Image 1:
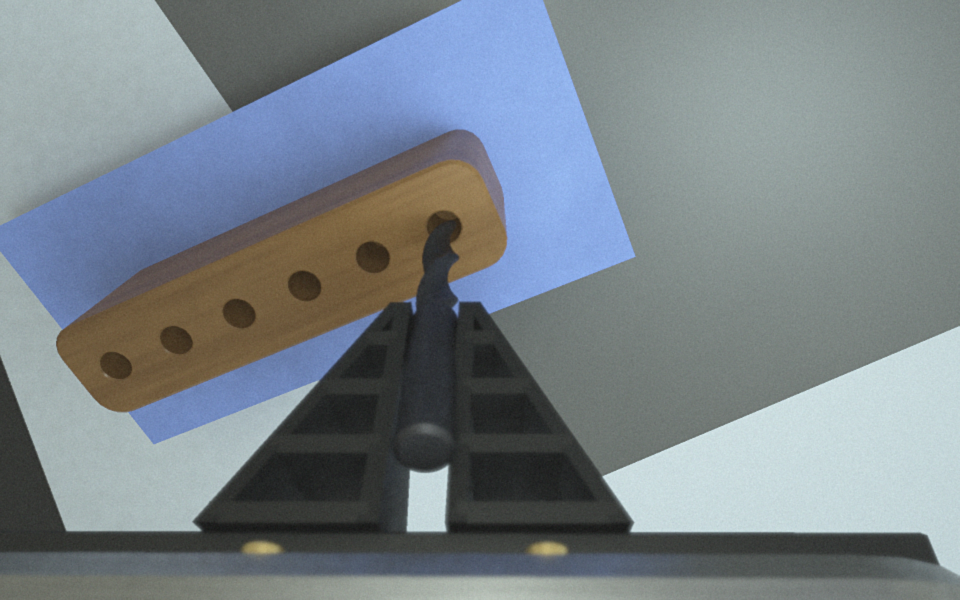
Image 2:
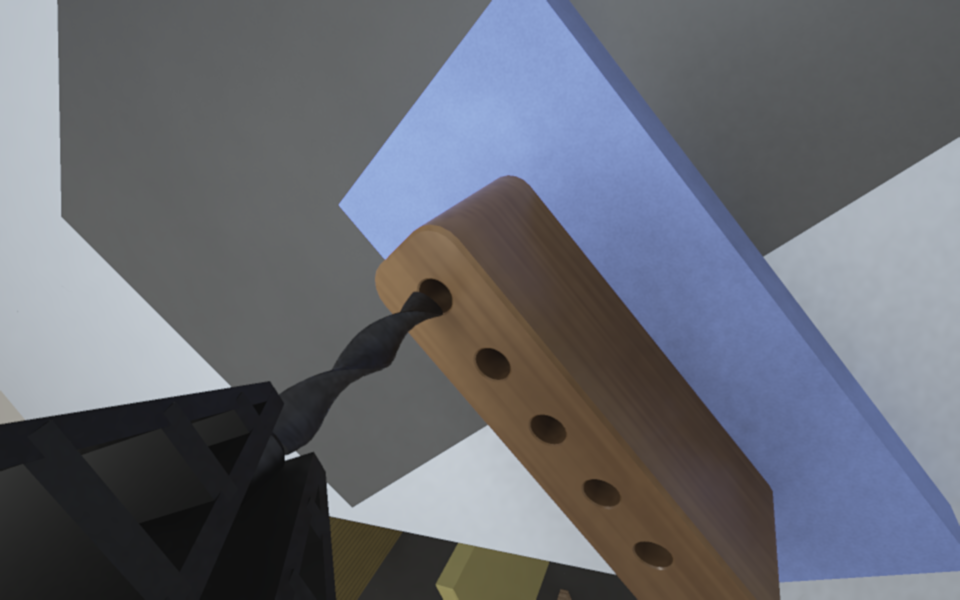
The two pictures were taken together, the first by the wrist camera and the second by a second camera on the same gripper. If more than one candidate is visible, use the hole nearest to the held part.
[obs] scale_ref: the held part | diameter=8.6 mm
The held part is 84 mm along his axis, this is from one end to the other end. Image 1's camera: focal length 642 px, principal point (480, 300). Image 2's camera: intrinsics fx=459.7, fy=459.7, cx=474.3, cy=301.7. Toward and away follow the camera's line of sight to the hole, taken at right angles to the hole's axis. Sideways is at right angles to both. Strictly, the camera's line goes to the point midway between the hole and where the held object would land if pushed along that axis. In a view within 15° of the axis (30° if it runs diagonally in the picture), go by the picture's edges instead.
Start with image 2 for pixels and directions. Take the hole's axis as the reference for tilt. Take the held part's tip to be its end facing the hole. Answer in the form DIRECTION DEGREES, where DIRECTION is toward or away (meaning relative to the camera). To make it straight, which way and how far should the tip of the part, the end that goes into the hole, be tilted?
toward 3
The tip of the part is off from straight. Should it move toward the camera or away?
toward
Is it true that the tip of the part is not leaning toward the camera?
Yes
